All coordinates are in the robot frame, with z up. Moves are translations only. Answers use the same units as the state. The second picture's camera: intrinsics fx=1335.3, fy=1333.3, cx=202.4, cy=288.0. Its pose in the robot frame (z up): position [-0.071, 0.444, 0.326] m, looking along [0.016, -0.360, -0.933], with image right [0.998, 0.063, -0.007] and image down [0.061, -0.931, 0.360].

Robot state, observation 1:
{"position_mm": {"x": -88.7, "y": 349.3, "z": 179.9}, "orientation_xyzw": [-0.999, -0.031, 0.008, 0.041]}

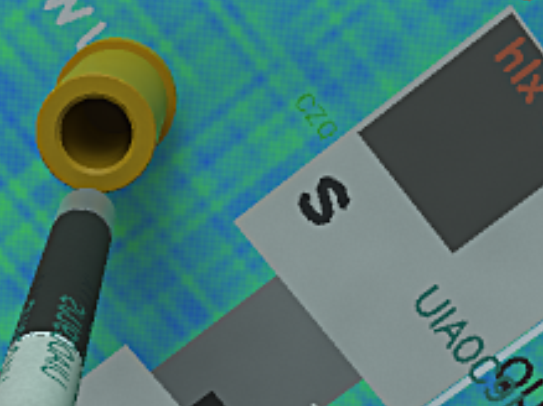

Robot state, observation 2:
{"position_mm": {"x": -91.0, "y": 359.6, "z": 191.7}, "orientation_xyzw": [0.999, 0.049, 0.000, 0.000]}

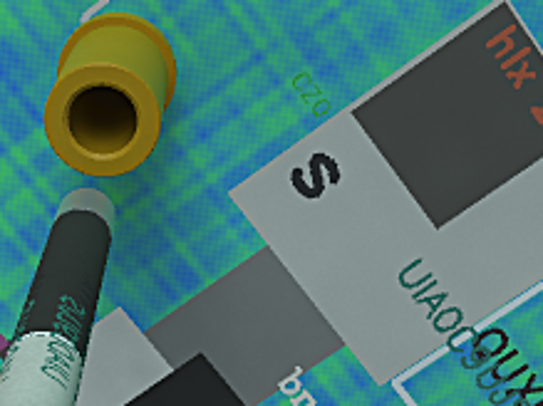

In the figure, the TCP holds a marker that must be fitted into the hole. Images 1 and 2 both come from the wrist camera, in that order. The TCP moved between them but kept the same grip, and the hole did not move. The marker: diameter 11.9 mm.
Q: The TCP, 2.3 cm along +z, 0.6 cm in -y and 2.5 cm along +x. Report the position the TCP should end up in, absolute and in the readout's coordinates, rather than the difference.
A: {"x": -66.0, "y": 353.6, "z": 214.7}

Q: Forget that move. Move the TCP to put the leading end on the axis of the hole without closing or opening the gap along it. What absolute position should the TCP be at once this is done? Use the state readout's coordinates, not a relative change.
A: {"x": -89.6, "y": 375.8, "z": 191.7}

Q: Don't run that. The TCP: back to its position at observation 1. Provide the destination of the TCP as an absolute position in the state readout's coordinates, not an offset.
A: {"x": -88.7, "y": 349.3, "z": 179.9}
